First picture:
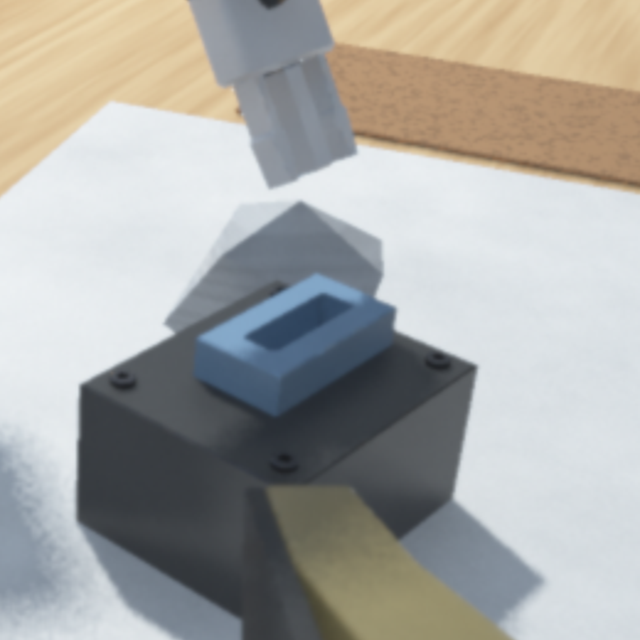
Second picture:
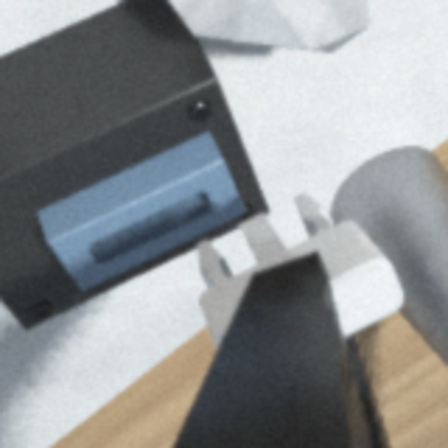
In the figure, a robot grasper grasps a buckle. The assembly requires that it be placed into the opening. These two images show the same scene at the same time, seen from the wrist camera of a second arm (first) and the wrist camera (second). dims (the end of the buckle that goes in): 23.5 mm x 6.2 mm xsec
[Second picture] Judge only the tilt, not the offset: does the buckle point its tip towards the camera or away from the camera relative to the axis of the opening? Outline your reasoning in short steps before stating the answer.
If it were straight, the buckle would be seen about 55° from end-on
It's seen about 24° from end-on
Its rear end leans 55 - 24 = 31° towards the camera, so its tip points away from the camera
Final answer: Away
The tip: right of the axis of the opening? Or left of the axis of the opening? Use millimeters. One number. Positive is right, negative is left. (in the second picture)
17.2
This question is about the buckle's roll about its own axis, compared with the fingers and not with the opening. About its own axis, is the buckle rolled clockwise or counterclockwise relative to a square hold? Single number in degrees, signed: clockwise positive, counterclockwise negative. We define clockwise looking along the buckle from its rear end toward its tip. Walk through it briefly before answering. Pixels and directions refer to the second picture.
Across its tip, its midline runs from (202, 259) to (311, 205)
Square in the fingers, that would run from (202, 259) to (311, 205)
So it's rolled about 0°
Final answer: 0
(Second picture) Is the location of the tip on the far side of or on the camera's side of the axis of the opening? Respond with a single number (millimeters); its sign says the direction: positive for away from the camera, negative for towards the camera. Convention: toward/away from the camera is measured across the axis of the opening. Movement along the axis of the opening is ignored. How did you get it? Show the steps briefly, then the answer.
The second picture: tip at (257, 232), opening at (151, 227)
The first picture: tip at (314, 171), opening at (299, 321)
Let g be the gap along the axis, d the offset away from the second picture's camera, and s the offset to the right in the second picture
s ≈ 17.2 mm
In the second picture it looks 8.0 mm out along the axis: 0.8 g + 0.61 d - 0.03 s = 8.0
In the first picture it looks 27.7 mm out along the axis: 0.88 g - 0.27 d + 0.4 s = 27.7
Solving: g = 19.9 mm, d = -12.2 mm
Final answer: -12.2
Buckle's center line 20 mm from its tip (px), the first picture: (278, 68)
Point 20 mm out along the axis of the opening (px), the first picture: (311, 220)
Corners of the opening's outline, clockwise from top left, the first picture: (240, 337), (322, 291), (356, 305), (274, 352)
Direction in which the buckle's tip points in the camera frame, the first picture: [0.34, 0.93, 0.12]
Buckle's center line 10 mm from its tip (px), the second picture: (270, 253)
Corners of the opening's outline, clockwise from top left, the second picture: (85, 246), (205, 189), (215, 210), (98, 266)
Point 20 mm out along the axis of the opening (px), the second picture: (185, 309)
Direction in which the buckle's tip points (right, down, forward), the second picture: [-0.25, -0.24, 0.94]
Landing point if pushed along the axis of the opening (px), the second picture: (218, 153)
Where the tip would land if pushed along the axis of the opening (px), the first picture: (303, 268)
